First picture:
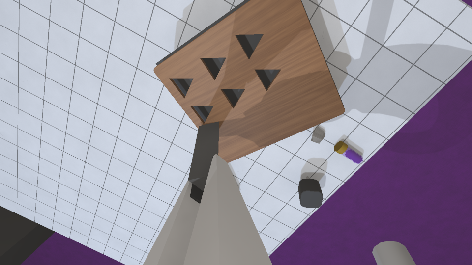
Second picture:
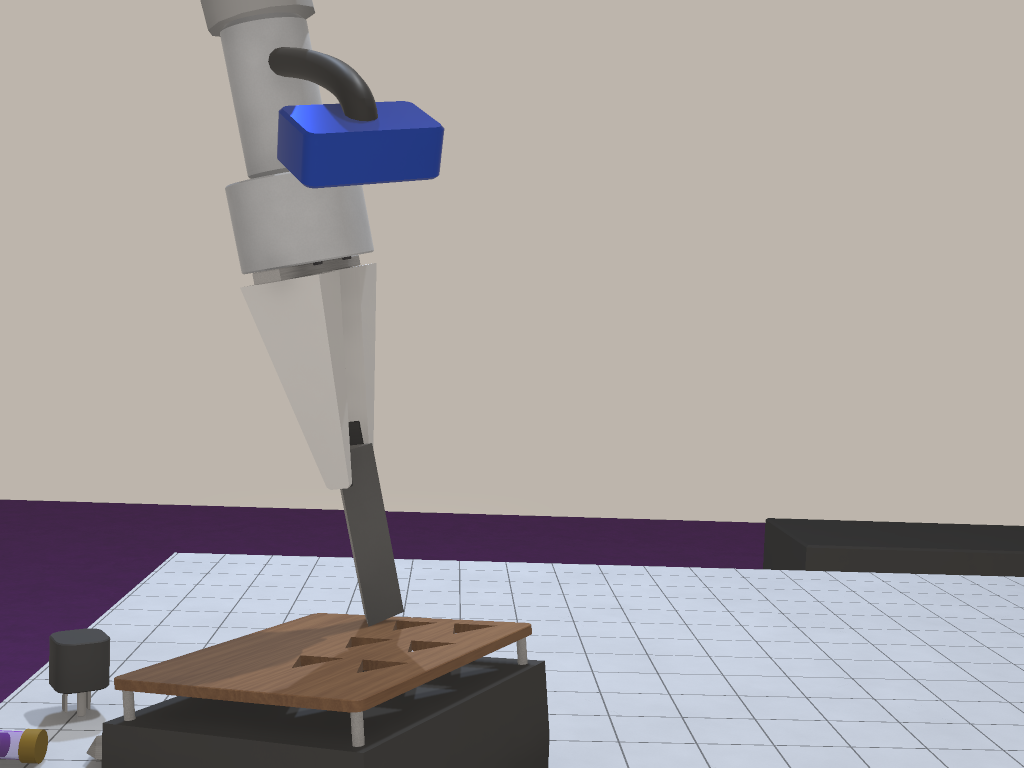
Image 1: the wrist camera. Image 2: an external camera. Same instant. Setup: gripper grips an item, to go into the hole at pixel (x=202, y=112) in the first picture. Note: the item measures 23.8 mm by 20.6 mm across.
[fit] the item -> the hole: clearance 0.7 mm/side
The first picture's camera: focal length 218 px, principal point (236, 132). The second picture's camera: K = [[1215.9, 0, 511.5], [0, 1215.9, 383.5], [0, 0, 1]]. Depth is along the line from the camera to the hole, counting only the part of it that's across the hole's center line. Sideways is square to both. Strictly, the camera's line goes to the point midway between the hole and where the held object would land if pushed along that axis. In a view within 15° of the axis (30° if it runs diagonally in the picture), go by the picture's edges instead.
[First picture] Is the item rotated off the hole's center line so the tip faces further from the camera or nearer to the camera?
Further
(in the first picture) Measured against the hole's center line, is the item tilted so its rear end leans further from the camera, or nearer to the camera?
Nearer
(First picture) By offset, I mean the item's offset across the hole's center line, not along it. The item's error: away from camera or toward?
Away from the camera.
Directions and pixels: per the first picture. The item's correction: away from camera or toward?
Toward the camera.
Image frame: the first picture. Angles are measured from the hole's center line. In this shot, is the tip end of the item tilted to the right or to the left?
It's tilted to the left.
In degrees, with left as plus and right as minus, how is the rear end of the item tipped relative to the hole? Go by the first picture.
-7°
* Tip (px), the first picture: (210, 128)
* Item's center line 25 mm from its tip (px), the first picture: (209, 139)
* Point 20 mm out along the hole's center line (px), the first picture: (198, 120)
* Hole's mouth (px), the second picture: (408, 624)
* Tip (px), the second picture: (379, 617)
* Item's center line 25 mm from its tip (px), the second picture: (370, 573)
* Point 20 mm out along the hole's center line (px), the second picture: (406, 586)
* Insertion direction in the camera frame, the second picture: [0.06, 1.00, 0.00]
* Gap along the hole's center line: 0.0022 m
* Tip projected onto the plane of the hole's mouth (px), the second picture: (379, 621)
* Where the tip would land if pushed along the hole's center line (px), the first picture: (210, 127)
